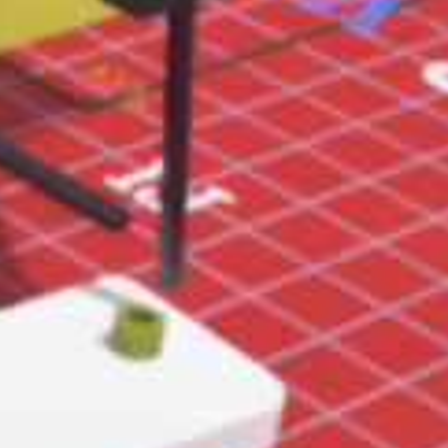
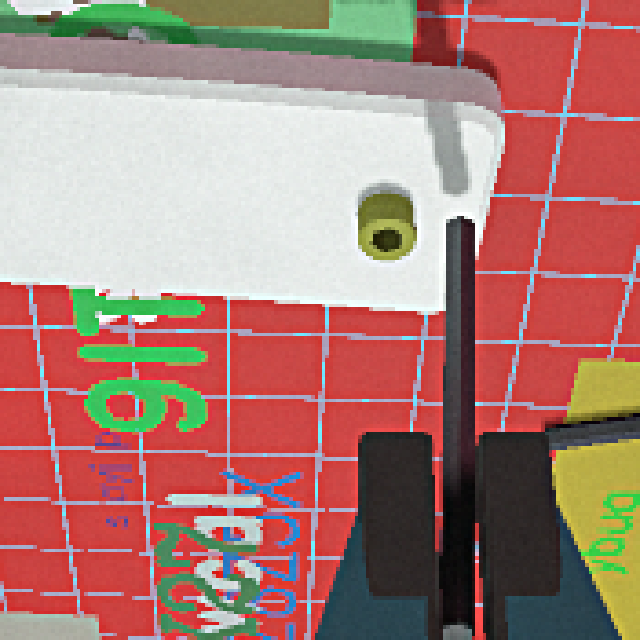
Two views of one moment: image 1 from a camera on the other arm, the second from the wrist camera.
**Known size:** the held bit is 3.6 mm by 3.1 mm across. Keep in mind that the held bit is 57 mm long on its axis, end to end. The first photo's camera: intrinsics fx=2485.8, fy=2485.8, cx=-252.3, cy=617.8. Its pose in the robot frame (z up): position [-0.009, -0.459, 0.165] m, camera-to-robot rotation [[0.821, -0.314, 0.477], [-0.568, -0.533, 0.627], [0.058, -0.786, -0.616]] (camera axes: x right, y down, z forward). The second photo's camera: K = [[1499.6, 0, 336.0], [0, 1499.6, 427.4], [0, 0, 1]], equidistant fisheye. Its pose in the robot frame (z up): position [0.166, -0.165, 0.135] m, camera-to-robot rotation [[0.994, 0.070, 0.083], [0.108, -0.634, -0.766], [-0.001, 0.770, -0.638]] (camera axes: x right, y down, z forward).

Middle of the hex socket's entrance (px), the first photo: (140, 317)
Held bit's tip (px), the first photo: (170, 286)
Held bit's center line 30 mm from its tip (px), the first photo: (180, 55)
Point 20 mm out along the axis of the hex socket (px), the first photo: (167, 167)
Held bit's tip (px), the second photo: (460, 226)
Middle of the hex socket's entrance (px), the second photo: (387, 240)
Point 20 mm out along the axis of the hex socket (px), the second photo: (391, 373)
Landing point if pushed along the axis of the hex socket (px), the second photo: (460, 224)
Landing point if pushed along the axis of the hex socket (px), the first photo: (169, 288)
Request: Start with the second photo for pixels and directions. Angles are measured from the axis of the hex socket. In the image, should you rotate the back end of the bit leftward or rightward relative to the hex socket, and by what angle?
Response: Rightward, 3°
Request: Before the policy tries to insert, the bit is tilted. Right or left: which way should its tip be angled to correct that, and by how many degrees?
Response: Left, 3 degrees
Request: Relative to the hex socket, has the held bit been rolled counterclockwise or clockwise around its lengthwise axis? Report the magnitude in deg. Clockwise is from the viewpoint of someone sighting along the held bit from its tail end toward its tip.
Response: Unclear from this view: probably between 2° counterclockwise and 34° counterclockwise. A closer look or another angle would help.
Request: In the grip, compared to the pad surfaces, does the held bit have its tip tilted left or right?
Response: Right
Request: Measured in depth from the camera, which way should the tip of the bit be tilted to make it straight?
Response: Toward the camera
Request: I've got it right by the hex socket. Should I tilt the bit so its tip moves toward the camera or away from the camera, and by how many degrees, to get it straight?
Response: Tip toward the camera, 6°
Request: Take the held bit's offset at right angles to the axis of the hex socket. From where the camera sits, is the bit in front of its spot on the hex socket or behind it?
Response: in front
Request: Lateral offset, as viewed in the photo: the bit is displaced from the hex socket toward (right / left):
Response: Right
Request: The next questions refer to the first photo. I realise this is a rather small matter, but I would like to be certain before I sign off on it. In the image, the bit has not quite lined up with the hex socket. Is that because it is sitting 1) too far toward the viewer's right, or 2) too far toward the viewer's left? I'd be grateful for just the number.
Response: 1
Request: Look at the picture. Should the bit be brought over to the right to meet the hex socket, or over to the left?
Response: left
